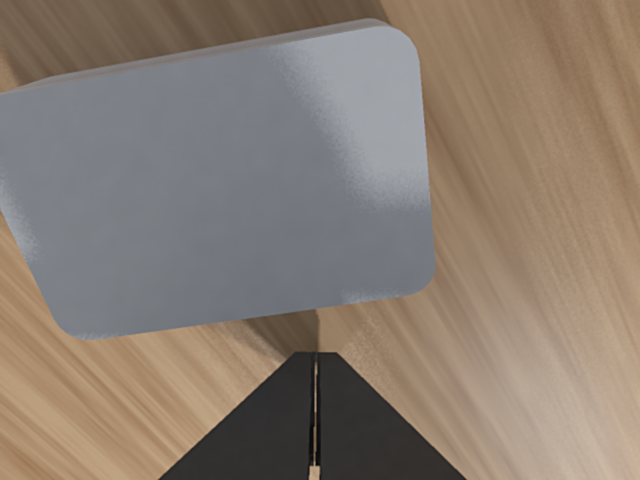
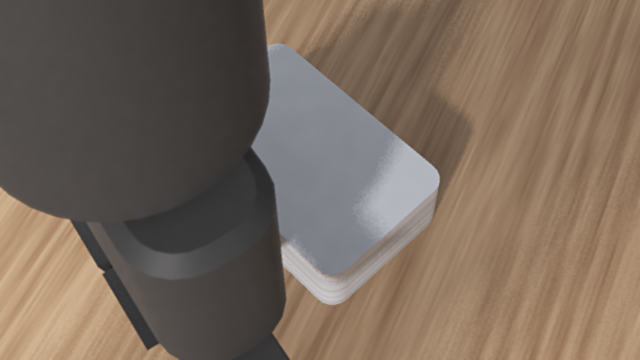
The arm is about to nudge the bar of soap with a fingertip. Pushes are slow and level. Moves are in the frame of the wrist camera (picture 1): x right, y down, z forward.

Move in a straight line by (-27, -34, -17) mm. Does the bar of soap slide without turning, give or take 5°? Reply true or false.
false

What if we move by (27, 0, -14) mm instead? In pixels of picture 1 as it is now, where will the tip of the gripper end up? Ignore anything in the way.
(427, 387)
